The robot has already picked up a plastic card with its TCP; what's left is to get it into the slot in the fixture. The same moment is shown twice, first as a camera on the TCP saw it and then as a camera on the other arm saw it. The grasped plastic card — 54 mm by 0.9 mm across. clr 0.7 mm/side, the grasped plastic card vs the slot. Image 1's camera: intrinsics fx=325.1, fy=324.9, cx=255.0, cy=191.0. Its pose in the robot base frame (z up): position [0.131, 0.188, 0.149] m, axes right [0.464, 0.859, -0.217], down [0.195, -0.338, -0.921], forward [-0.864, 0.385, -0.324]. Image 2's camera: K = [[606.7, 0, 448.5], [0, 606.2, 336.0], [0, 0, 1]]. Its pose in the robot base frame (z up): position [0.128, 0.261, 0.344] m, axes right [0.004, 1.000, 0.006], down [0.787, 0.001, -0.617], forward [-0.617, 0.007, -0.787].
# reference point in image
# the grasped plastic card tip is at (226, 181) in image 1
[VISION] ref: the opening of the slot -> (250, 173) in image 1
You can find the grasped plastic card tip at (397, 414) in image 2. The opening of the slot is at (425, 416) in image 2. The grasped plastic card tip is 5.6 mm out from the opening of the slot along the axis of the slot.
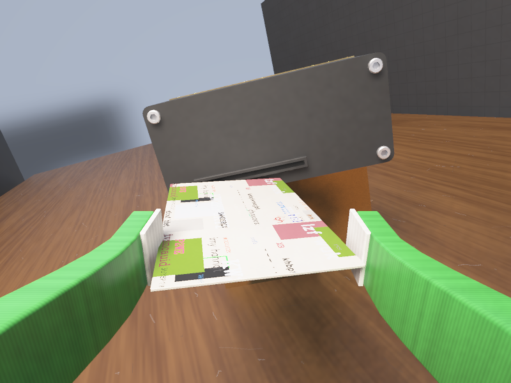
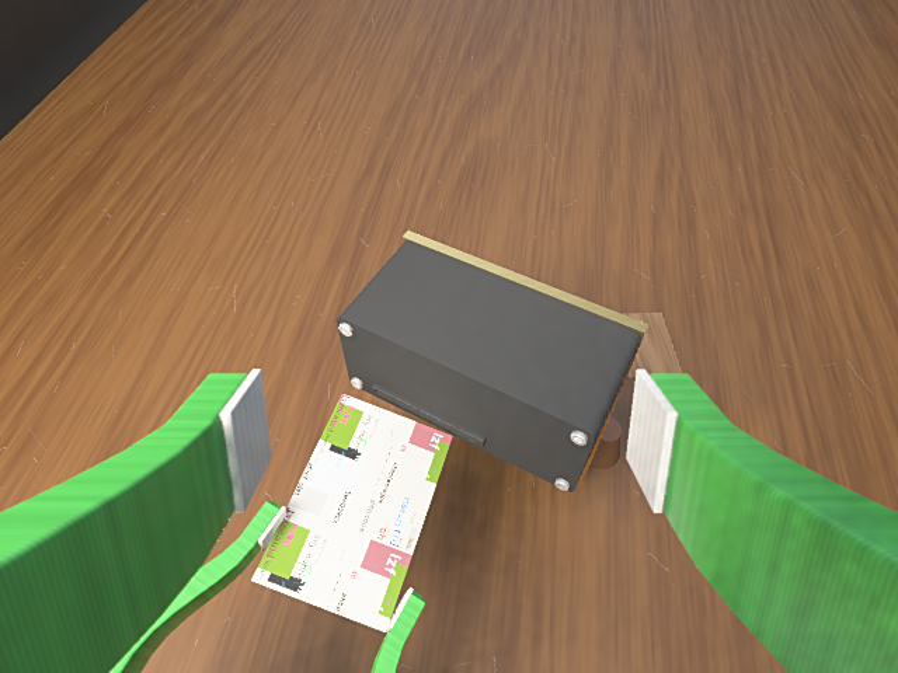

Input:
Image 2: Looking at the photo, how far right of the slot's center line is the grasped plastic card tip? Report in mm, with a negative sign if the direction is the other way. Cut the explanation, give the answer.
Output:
-11.1
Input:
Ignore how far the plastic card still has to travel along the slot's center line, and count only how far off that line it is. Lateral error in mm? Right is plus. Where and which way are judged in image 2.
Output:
-11.1 mm
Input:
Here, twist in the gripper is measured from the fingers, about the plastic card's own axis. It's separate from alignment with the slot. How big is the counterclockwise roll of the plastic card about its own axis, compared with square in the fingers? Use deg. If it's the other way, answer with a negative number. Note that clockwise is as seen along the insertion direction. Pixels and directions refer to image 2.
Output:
0.3
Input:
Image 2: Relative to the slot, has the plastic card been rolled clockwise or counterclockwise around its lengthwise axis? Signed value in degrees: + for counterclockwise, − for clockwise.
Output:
-12.4
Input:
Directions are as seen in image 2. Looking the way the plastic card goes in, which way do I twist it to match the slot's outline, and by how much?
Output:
Counterclockwise, 12.4°
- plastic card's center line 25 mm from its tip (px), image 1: (233, 198)
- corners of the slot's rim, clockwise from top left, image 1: (197, 182), (304, 160), (304, 164), (198, 186)
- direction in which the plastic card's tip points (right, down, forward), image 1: [-0.19, -0.30, 0.93]
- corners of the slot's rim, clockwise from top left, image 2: (374, 389), (480, 441), (479, 444), (375, 392)
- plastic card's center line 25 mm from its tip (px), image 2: (377, 463)
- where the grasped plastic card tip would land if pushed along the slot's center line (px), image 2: (403, 405)
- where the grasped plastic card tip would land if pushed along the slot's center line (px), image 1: (227, 178)
